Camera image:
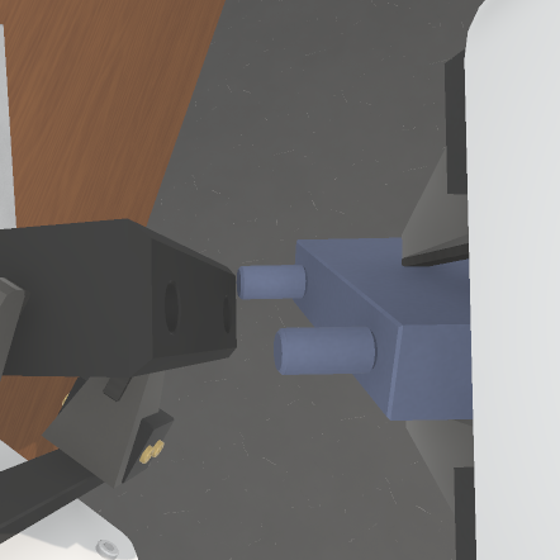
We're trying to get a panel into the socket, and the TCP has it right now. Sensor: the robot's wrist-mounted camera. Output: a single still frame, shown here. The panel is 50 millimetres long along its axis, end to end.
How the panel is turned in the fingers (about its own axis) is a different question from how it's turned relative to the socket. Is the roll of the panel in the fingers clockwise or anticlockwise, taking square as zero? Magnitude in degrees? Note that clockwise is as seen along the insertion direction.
21 degrees anticlockwise
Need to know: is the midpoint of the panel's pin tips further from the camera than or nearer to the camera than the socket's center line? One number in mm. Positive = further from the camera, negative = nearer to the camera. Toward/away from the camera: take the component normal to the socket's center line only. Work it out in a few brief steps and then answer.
Leading end at (254, 311), socket at (204, 311)
Gap along the axis ≈ 8.0 mm
Pushed straight in, it lands at (210, 312)
Its miss has a component of 5.7 px further from the camera
Scale that way ≈ 1.35 px/mm
Offset = 5.7 / 1.35 = 4.2 mm
Final answer: 4.2
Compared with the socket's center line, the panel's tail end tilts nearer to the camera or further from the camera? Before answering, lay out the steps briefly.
If it were straight, the panel would be seen about 81° from end-on
It's seen about 100° from end-on
Its tail end leans 100 - 81 = 19° further from the camera, so its leading end points nearer to the camera
Final answer: Further
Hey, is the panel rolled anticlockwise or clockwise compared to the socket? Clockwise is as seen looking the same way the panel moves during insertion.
Anticlockwise
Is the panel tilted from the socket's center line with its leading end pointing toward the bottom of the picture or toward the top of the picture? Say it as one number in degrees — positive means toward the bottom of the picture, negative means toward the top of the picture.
0
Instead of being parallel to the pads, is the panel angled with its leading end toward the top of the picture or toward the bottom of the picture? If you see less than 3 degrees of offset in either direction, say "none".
none
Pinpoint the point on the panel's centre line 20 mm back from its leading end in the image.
(368, 309)
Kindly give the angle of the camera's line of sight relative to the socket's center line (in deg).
76
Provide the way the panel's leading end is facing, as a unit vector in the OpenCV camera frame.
[-1.00, 0.02, 0.01]
